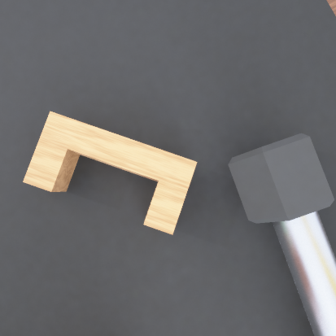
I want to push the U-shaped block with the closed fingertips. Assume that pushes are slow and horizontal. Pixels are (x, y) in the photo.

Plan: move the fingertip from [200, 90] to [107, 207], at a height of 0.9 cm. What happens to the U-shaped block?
It slides, and turns clockwise by about 40° (seen from above).
